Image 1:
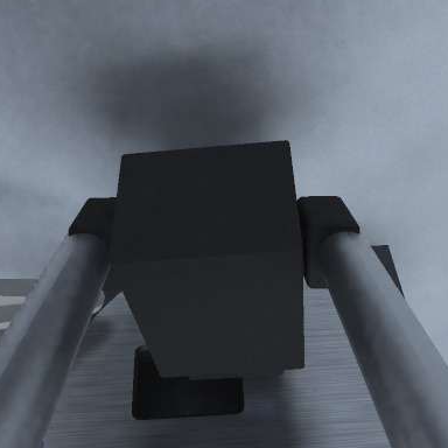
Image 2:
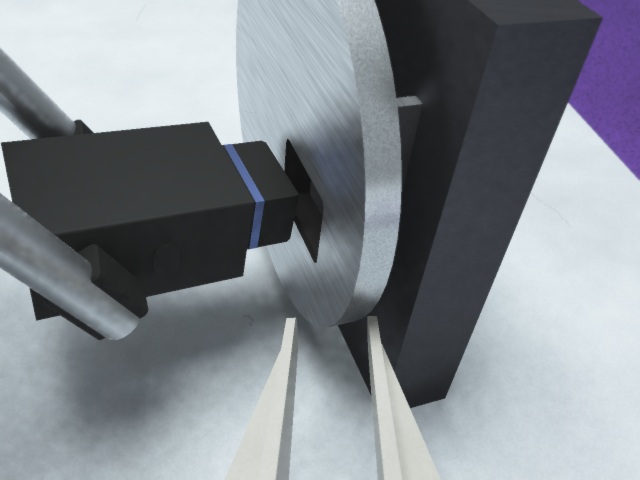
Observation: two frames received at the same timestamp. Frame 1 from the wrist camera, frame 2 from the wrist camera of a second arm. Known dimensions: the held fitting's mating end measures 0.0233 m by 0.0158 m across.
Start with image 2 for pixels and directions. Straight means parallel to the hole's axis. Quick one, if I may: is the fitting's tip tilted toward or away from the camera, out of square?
Away
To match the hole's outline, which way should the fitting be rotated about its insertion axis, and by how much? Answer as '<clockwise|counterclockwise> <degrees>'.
counterclockwise 2
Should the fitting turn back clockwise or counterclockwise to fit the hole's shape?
counterclockwise
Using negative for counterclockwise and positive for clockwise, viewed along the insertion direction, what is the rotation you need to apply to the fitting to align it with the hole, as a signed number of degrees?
-2°
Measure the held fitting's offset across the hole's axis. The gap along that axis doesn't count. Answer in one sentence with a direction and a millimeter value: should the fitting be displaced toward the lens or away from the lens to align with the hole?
It should be displaced 13.6 mm toward the lens.
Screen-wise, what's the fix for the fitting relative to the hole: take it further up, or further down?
Take it further down on the screen.
